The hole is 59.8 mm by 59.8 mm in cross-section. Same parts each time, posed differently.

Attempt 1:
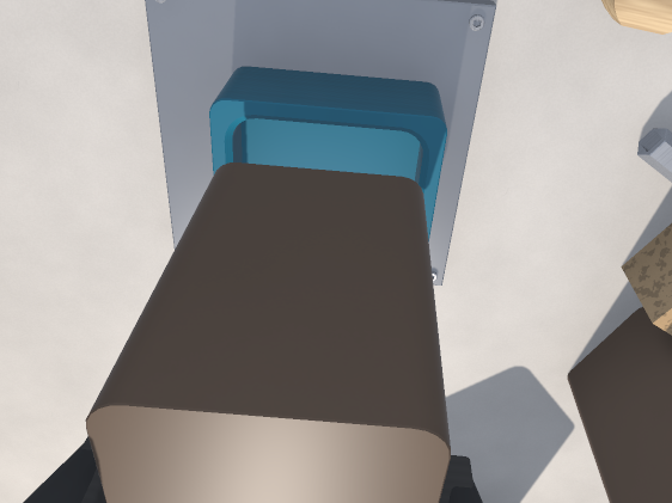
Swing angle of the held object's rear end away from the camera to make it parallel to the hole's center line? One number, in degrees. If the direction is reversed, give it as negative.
0

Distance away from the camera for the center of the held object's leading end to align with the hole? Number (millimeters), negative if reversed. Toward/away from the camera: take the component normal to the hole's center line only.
0

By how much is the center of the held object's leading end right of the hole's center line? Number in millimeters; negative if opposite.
0

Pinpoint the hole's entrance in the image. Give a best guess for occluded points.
[324, 210]

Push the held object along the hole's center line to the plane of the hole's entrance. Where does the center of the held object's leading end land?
[323, 210]

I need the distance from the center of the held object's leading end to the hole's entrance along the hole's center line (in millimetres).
26

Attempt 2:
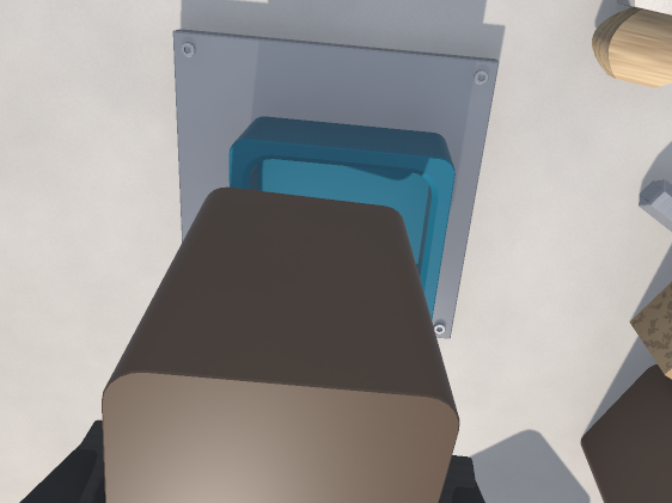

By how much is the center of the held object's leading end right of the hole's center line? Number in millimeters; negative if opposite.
-9

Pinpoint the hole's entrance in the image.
[335, 251]

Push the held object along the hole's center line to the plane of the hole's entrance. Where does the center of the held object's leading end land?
[307, 249]

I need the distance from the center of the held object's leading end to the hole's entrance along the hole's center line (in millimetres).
24
